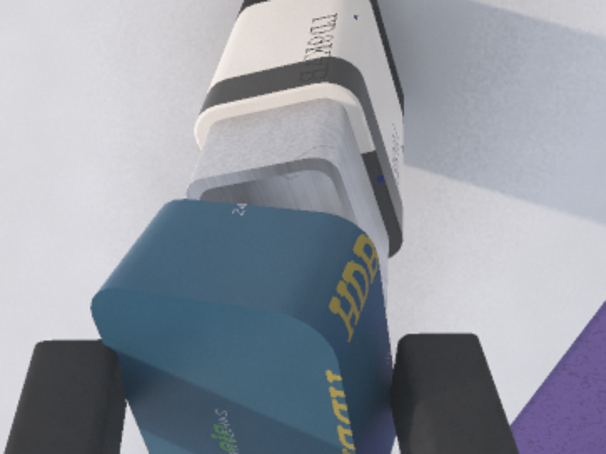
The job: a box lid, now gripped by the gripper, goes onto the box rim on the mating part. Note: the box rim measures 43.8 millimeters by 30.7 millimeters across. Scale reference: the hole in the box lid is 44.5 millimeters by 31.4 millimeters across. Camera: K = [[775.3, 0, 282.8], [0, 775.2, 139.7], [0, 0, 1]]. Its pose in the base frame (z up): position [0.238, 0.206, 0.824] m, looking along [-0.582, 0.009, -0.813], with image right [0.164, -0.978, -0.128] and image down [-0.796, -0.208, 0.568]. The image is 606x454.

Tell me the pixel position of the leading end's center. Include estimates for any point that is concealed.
(281, 324)
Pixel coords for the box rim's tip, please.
(290, 254)
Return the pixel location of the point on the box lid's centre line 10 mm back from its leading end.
(258, 372)
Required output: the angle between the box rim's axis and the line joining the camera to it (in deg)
44
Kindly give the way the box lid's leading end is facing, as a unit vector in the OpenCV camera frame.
[0.35, -0.55, 0.76]
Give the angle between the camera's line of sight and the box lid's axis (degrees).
52
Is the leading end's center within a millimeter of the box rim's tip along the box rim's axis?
no
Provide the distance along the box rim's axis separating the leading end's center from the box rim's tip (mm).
28.5
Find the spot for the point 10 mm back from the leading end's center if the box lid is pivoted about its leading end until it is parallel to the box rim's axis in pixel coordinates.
(273, 374)
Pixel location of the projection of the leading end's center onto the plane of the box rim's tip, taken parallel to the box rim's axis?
(301, 210)
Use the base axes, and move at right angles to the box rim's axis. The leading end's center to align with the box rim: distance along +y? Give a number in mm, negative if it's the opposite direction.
0.2
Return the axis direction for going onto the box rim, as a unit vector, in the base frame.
[0.00, 0.00, -1.00]
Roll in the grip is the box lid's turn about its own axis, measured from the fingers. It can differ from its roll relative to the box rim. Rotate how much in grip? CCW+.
-12°
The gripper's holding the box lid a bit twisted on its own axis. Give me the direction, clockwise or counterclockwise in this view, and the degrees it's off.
Counterclockwise, 12°
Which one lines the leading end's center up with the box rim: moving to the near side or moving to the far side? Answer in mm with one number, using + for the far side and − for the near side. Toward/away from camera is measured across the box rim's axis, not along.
11.7
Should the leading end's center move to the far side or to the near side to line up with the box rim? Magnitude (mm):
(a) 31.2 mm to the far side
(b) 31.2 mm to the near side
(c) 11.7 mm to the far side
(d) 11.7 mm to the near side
c
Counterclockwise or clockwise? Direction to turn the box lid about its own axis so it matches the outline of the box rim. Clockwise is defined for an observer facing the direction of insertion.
counterclockwise
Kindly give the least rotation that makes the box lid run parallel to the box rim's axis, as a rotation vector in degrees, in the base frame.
[13, 3, 0]
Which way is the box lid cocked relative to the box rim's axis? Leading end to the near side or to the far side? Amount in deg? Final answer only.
2° to the near side
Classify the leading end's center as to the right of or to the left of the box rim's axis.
right
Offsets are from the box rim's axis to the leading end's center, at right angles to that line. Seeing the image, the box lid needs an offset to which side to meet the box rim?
The left
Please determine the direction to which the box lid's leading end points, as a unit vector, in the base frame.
[0.05, -0.22, -0.97]
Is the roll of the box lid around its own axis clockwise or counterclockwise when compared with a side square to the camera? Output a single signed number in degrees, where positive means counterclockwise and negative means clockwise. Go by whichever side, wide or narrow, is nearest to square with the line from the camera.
27
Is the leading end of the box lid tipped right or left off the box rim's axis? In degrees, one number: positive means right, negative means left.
13
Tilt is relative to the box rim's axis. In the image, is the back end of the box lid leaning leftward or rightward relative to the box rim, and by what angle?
Leftward, 13°
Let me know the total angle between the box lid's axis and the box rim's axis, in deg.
13
